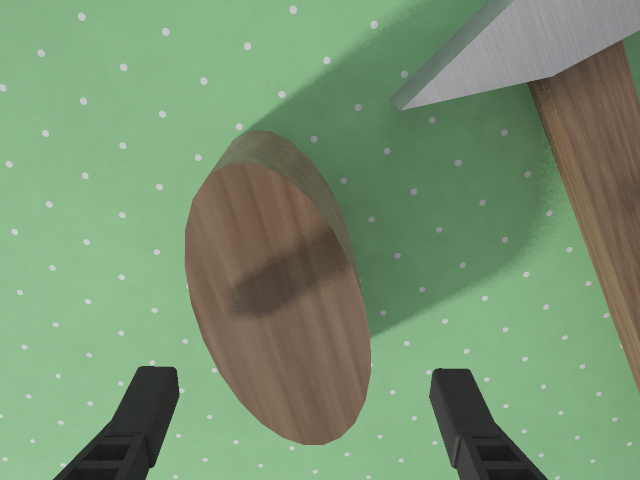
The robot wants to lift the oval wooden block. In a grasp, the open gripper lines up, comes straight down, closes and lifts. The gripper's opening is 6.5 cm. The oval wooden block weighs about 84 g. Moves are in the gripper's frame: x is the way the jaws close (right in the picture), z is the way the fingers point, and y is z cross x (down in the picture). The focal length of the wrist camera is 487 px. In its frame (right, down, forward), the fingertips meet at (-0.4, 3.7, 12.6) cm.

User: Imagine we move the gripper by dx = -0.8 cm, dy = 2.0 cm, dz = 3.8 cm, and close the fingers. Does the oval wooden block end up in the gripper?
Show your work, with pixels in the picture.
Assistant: Open fingertips: (187, 355) and (375, 357)
Their height above the table: 1.7 cm
Way in: clear.
The fingers overlap it by 2.4 cm from their tips.
Width at the pads: 3.7 cm
Once gripped, the pads press on it about 20° from head-on.
Weight: about 84 g
Center of mass: (286, 286), 3.0 cm horizontally from the middle of where it's gripped
The pads can hold that.
Answer: Yes.

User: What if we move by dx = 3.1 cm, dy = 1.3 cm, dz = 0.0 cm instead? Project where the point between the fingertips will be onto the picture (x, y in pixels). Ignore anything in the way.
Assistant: (418, 421)

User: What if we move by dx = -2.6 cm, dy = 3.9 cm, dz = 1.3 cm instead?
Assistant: (220, 455)
